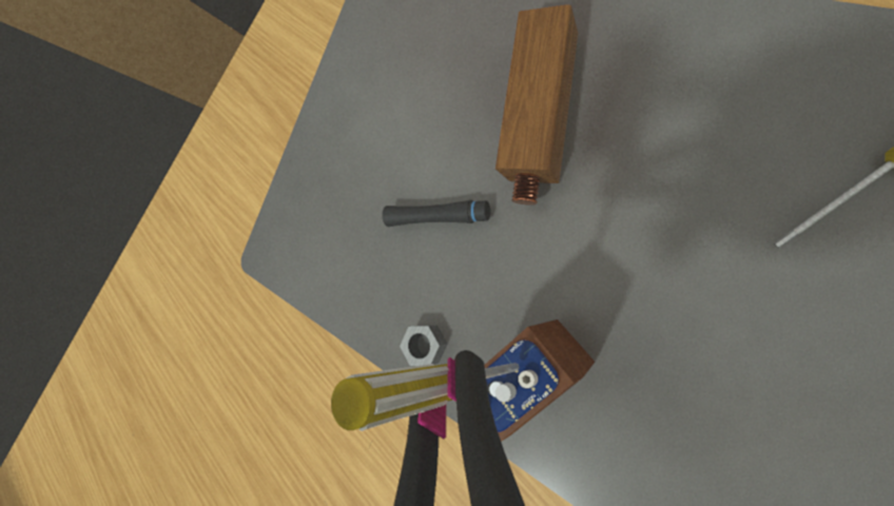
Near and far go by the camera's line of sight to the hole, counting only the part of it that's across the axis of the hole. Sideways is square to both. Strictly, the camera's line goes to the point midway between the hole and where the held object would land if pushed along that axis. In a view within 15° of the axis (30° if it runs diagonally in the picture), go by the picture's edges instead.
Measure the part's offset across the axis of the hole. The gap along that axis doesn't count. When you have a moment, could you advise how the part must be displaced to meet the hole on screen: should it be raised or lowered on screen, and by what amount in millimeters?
Lowered, 6 mm
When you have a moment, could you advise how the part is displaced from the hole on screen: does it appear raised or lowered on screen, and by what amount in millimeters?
Raised, 6 mm
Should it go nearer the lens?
Yes
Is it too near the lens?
No
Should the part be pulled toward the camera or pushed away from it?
pulled
